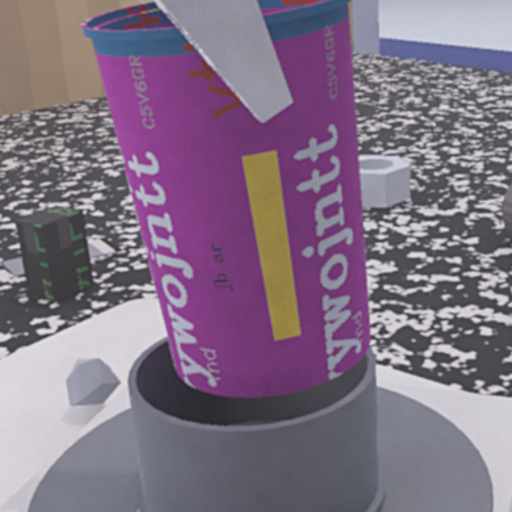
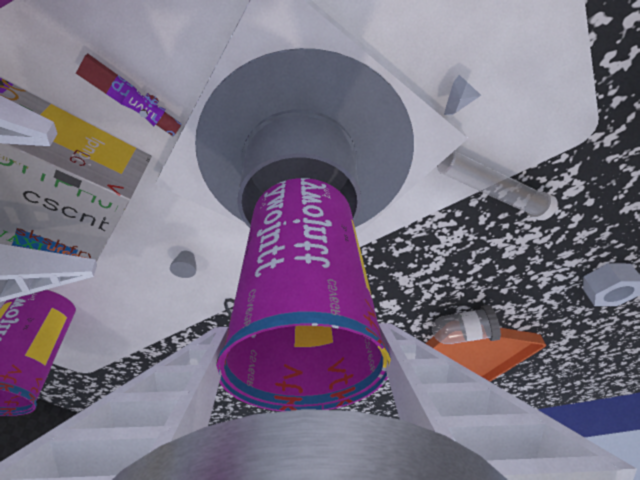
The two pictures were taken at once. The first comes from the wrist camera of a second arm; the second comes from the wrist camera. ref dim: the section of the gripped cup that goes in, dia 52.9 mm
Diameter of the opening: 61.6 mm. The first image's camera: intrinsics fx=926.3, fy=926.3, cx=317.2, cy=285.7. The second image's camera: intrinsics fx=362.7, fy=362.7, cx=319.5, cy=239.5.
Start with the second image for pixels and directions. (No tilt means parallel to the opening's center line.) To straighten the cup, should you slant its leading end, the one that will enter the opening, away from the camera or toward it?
toward
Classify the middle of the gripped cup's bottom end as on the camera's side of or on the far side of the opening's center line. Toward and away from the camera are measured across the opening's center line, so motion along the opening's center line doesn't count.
Far side
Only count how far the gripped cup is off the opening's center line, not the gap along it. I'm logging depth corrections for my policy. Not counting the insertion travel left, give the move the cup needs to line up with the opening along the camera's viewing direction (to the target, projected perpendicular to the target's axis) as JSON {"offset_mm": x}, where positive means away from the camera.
{"offset_mm": -6.2}
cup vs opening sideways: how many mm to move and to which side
1.4 mm, left
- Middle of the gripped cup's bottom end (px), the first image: x=272, y=345
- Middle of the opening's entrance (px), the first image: x=252, y=365
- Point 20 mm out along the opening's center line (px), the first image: x=246, y=296
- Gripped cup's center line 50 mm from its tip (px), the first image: x=244, y=166
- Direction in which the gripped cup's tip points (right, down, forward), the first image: [0.12, 0.91, 0.40]
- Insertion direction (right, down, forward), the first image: [0.05, 0.92, 0.39]
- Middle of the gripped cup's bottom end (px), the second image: x=302, y=220
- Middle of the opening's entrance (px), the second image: x=300, y=206
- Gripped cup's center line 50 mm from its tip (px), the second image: x=303, y=291
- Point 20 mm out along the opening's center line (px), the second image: x=300, y=233
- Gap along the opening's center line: 4.1 mm
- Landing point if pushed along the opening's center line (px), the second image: x=302, y=215
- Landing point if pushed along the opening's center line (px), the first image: x=273, y=359
